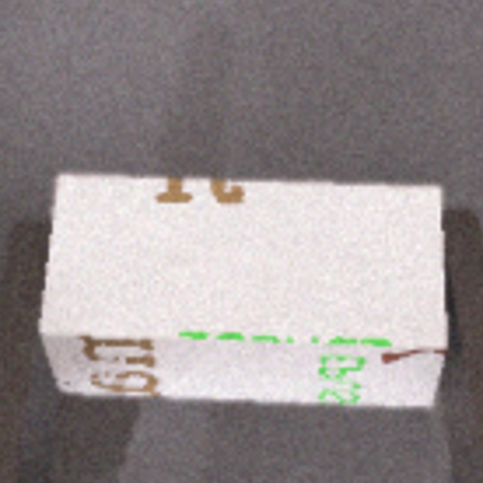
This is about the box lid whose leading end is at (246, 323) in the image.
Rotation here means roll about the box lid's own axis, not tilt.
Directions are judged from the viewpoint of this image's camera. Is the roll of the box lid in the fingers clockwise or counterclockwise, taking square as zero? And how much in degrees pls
4° clockwise
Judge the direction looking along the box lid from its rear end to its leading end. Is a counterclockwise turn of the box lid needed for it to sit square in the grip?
Yes
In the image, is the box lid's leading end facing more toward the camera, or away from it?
Away
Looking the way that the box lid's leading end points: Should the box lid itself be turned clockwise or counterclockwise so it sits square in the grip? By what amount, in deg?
4° counterclockwise
